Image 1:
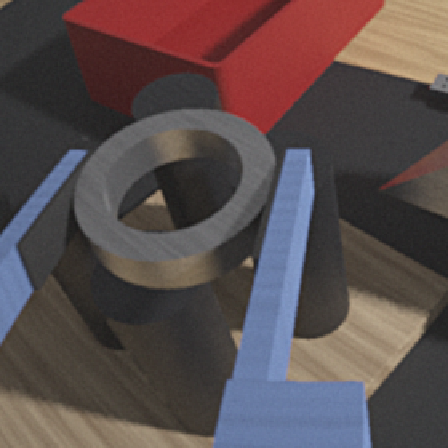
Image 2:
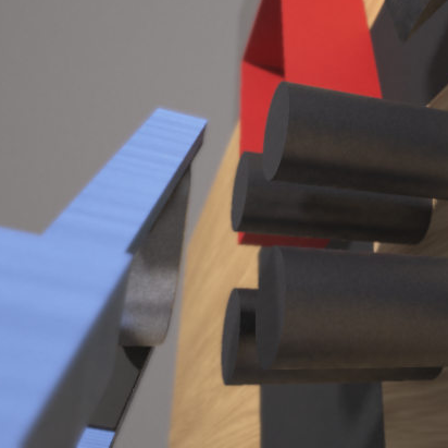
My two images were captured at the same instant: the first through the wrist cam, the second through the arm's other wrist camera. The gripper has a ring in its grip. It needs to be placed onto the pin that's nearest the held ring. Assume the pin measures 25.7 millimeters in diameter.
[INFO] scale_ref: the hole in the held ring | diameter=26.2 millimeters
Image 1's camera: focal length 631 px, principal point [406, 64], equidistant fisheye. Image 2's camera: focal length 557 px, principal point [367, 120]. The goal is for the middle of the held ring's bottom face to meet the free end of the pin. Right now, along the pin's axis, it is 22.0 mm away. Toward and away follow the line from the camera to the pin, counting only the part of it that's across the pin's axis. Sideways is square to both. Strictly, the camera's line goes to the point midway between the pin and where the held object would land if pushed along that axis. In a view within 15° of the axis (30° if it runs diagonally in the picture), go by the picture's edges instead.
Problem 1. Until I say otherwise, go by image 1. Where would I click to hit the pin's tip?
[145, 275]
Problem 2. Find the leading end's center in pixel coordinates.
[182, 205]
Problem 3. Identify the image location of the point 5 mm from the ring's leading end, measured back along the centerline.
[175, 187]
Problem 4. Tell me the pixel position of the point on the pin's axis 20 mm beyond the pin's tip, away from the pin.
[115, 214]
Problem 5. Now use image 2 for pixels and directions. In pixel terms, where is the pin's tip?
[269, 305]
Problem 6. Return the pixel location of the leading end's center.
[175, 241]
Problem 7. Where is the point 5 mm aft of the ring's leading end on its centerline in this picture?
[147, 239]
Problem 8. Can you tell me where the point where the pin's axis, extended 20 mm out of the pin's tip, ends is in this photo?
[173, 302]
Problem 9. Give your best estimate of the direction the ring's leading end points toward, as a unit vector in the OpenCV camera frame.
[0.92, 0.15, 0.37]
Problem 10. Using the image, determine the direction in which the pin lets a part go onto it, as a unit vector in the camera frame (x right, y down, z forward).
[0.92, 0.15, 0.37]
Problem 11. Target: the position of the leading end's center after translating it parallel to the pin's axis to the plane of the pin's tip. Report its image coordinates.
[284, 248]
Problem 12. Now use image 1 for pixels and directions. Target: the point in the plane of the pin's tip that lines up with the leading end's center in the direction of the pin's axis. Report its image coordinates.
[208, 274]
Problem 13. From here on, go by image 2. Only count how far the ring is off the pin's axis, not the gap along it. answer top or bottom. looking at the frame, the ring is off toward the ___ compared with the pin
top
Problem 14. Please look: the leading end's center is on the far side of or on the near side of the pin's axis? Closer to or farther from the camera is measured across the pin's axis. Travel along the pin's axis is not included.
near side
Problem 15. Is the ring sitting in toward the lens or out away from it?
in
